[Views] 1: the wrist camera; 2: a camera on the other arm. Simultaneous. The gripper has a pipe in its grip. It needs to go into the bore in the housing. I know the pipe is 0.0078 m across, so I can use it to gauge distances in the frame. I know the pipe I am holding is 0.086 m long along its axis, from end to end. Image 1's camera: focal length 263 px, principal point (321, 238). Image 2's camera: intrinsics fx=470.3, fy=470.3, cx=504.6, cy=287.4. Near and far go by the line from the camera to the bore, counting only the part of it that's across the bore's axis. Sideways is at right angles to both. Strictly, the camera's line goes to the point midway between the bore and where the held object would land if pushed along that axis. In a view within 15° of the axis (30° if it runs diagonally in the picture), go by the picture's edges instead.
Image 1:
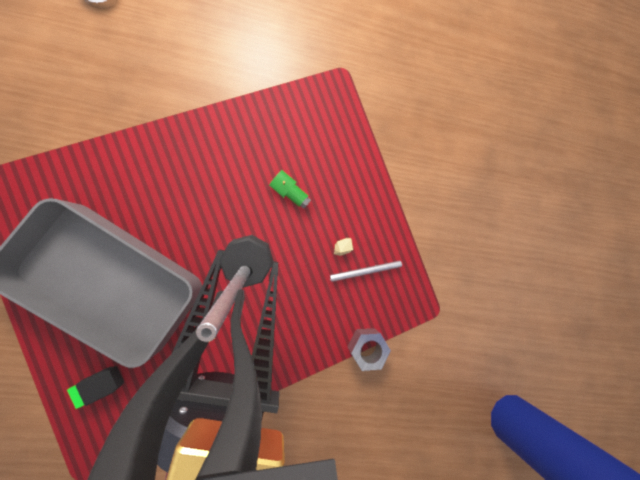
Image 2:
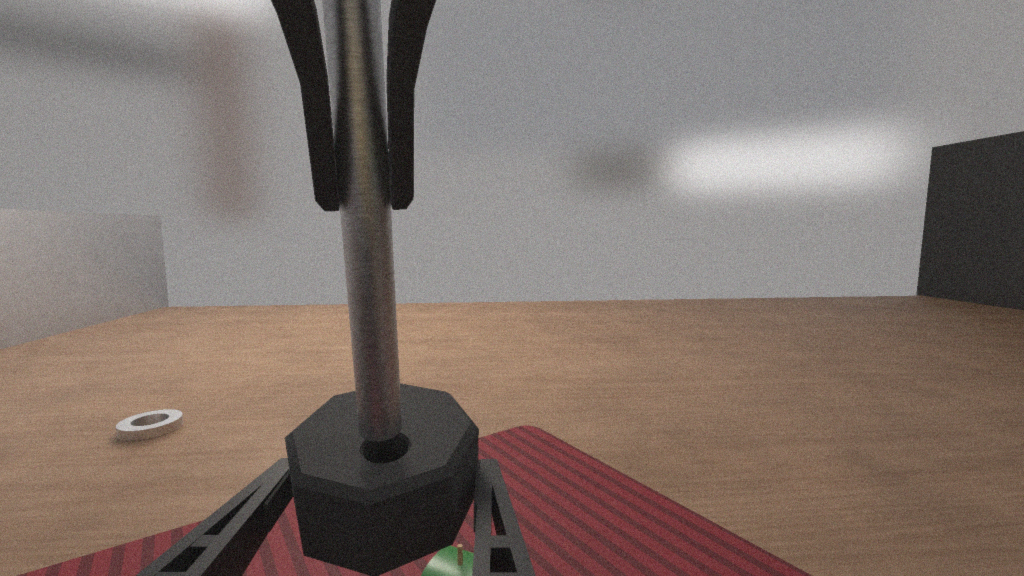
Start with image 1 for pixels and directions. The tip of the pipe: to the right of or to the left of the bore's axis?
left
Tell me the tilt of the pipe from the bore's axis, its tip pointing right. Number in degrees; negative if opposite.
0
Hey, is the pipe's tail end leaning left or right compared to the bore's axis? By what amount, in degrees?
0°
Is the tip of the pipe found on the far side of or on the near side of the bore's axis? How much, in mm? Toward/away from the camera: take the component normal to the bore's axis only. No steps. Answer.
1.0 mm to the near side
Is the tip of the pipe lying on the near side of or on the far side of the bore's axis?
near side
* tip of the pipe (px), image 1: (244, 271)
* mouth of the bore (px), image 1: (246, 272)
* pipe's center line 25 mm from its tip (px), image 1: (237, 282)
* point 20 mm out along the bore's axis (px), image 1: (241, 280)
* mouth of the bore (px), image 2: (385, 446)
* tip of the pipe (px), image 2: (380, 428)
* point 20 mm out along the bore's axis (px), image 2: (379, 349)
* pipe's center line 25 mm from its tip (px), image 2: (372, 302)
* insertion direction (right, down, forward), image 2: [-0.03, 0.95, 0.33]
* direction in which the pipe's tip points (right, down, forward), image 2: [-0.03, 0.95, 0.33]
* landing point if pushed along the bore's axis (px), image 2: (381, 441)
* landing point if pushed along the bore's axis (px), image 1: (245, 270)
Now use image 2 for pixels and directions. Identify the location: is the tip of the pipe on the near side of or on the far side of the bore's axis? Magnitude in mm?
1.6 mm to the far side
